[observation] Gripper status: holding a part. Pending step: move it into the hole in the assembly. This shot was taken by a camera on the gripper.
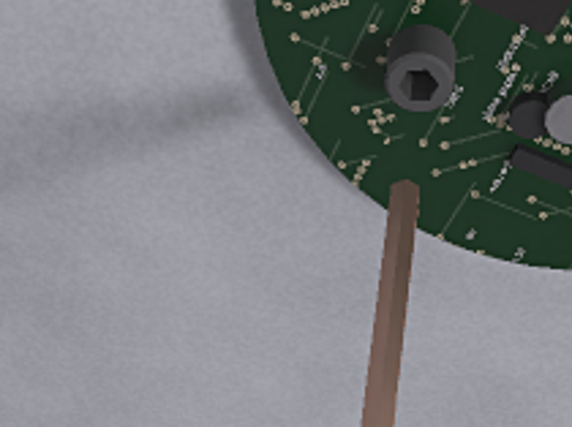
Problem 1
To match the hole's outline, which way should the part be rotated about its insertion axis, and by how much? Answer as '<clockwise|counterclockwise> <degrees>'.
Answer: clockwise 23
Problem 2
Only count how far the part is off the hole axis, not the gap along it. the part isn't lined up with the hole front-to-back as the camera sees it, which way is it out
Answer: back, away from the camera
